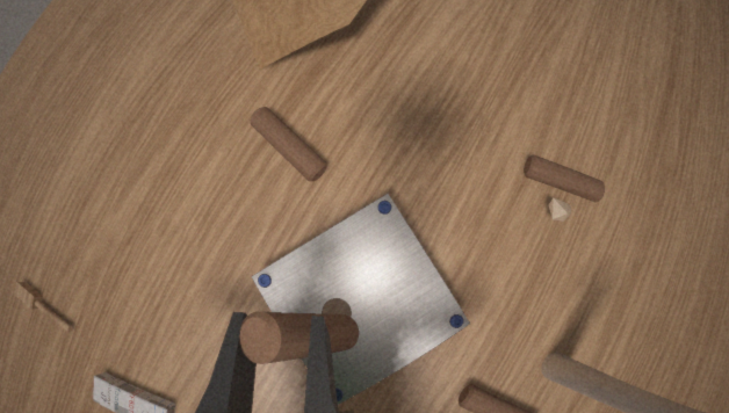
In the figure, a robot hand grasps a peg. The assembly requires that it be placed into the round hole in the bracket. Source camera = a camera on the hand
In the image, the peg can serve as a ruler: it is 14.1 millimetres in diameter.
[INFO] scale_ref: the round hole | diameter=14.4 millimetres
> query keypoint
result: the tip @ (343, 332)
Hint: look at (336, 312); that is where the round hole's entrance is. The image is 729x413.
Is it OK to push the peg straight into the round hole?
No. Tilt the peg's back end 22° right and 6° down in the image, pivoting on its tip. Shift the peg 5.7 mm left and 3.6 mm up in the image. Then guide it straight in.
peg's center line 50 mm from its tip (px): (261, 337)
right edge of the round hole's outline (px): (351, 312)
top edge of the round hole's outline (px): (336, 298)
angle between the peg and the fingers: 69°
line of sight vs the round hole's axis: 8°
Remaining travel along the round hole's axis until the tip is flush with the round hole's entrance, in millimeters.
Hard to tell when looking along the axis: about 30 to 49 mm. A side view would help.
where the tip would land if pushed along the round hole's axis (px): (348, 320)
